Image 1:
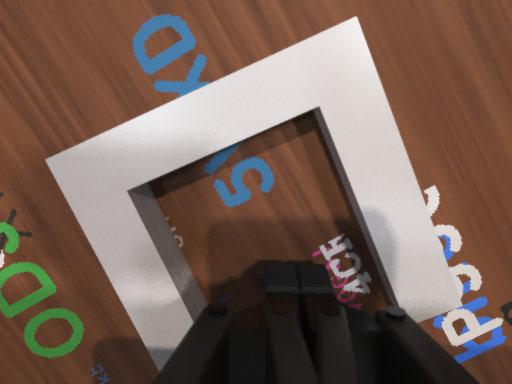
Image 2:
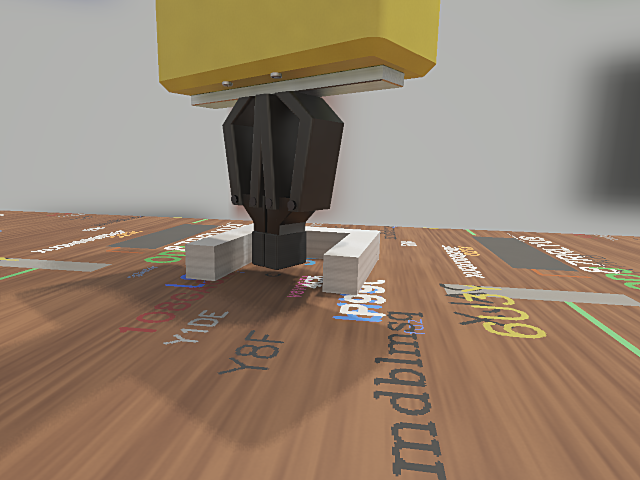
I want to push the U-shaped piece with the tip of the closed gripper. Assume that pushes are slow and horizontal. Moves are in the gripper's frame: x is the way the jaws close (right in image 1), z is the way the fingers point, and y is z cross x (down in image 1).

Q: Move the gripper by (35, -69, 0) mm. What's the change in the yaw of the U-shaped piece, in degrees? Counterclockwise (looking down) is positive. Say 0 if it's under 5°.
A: 35

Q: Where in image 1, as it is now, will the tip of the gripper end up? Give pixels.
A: (422, 76)

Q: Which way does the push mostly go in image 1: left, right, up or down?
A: up
